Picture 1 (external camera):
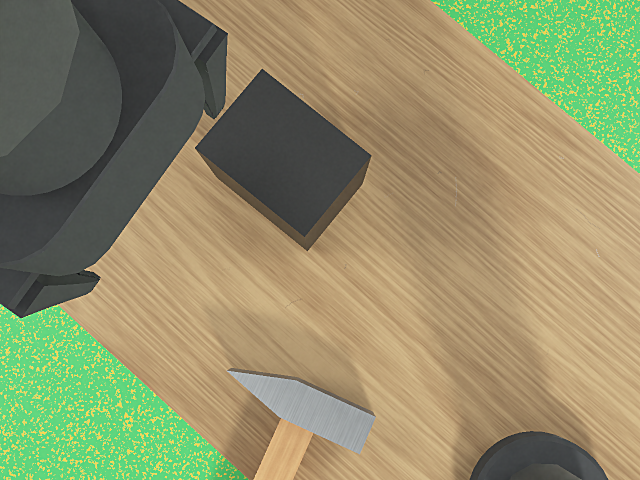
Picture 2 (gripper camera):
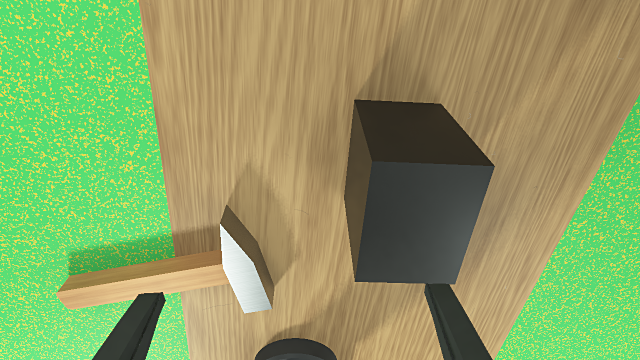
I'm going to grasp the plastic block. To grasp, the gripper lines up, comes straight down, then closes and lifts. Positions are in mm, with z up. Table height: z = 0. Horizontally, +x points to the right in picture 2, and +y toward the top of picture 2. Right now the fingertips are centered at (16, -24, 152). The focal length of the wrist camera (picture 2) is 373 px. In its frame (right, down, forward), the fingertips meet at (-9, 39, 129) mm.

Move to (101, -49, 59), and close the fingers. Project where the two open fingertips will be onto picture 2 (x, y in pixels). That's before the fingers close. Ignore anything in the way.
(369, 202) and (520, 197)

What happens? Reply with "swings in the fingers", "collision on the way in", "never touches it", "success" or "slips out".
collision on the way in
